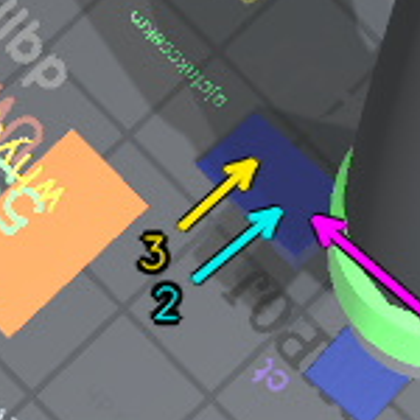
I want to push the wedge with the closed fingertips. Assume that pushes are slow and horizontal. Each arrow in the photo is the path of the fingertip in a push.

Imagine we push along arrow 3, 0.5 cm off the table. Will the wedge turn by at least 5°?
Yes.
